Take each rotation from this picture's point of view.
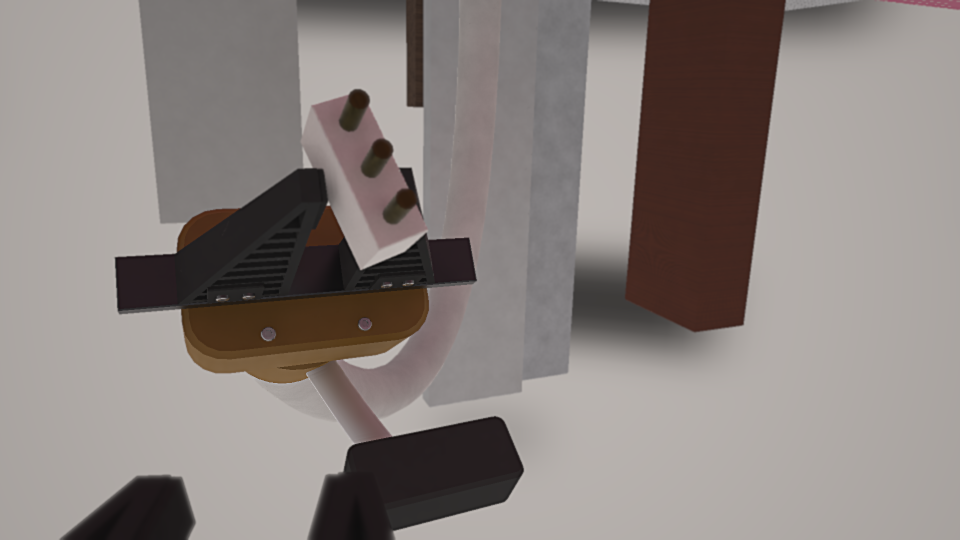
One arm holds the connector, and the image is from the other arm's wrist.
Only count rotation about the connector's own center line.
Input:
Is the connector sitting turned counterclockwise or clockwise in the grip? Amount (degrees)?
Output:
counterclockwise, 18°
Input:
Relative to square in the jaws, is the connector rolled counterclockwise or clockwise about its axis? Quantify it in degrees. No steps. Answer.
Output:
counterclockwise, 18°
